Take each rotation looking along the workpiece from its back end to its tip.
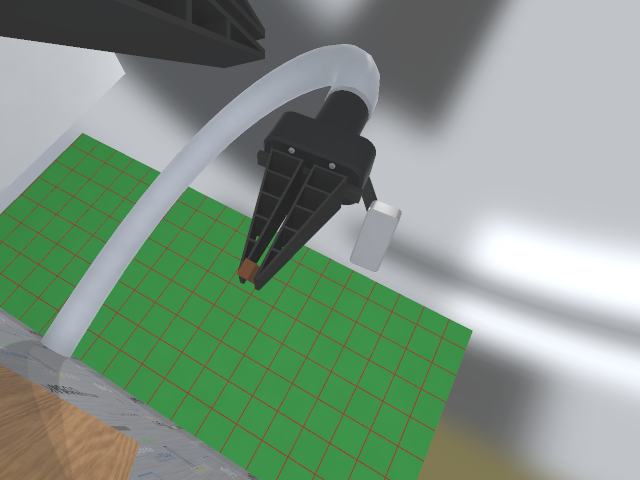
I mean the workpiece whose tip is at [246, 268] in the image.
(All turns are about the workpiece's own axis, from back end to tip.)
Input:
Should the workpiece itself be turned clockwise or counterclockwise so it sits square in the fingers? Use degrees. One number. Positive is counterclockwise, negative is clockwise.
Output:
-5
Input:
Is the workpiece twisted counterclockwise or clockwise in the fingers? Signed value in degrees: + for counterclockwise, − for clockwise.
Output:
5
